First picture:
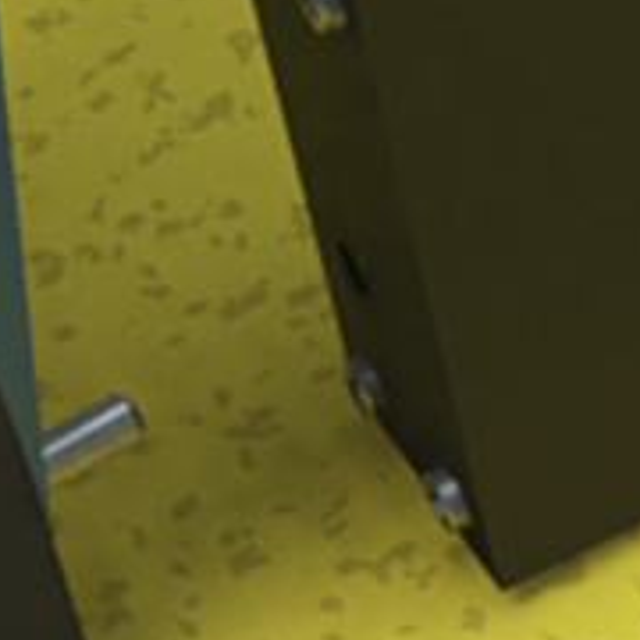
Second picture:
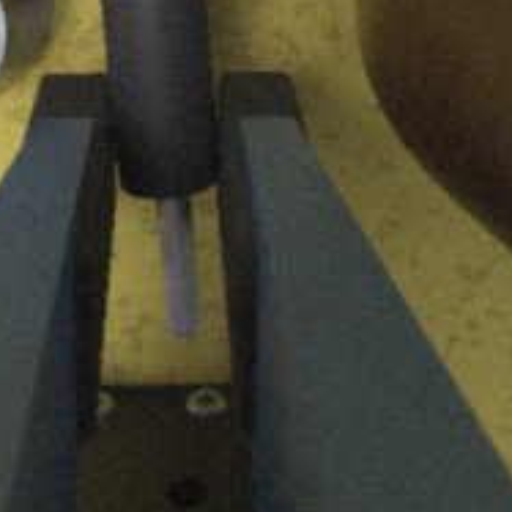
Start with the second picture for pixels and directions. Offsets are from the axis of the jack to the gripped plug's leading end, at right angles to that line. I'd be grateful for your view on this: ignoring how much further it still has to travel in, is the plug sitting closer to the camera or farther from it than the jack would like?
farther
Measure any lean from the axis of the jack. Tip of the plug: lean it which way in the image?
Left
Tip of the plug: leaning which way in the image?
Right
